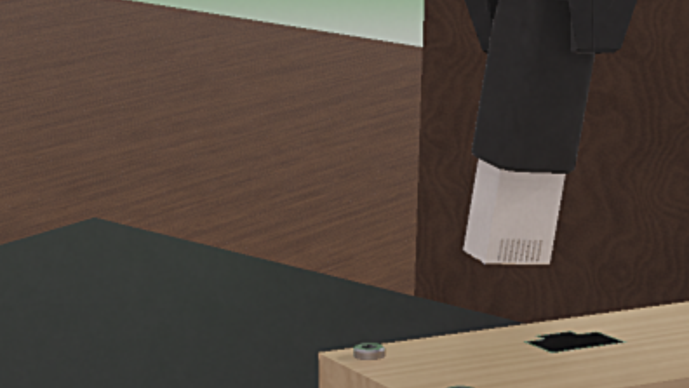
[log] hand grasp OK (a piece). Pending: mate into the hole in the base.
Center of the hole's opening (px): (574, 342)
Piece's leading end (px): (506, 258)
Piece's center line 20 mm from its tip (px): (527, 132)
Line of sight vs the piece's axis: 76°
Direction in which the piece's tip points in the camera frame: [-0.15, 0.97, 0.18]
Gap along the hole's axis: 9.6 mm
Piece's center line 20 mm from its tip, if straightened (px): (505, 129)
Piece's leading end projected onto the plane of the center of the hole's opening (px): (506, 319)

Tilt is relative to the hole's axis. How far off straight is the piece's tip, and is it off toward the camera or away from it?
2°, away from the camera

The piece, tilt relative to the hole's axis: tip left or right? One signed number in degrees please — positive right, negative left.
-10

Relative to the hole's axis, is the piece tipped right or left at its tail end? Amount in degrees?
Right, 10°

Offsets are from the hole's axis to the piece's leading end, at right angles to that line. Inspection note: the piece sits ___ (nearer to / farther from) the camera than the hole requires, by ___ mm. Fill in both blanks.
Farther from, 14.0 mm
